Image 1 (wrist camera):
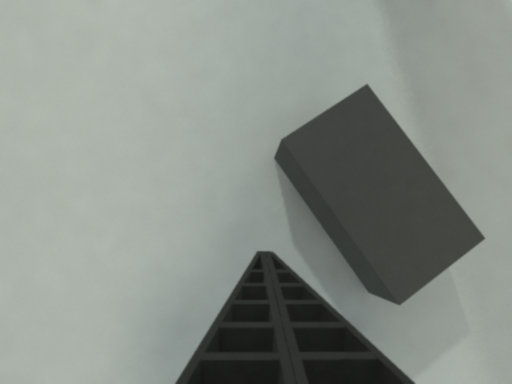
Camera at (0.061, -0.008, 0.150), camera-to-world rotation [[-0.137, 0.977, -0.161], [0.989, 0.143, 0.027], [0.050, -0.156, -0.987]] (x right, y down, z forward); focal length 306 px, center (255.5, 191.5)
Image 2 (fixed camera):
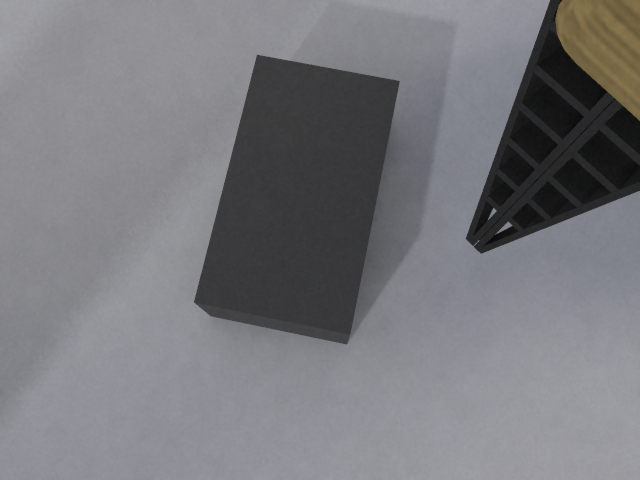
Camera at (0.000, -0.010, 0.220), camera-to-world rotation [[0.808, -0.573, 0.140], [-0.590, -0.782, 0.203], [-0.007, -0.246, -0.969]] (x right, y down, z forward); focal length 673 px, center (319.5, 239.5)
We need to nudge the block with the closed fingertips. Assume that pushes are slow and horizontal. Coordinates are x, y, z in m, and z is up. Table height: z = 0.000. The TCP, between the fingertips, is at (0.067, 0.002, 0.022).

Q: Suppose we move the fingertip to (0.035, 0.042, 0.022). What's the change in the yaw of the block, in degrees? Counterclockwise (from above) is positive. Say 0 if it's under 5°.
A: 0
